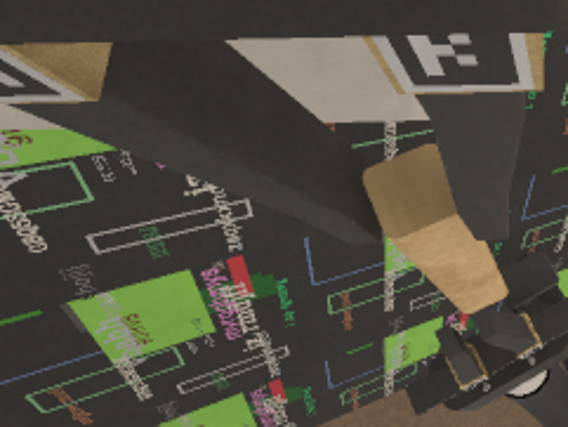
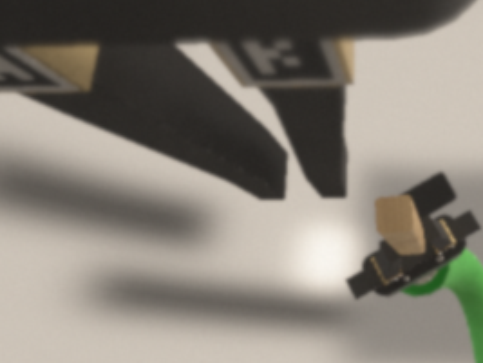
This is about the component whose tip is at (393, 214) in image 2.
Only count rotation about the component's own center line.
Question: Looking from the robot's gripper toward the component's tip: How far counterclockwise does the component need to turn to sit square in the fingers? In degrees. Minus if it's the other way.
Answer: -25
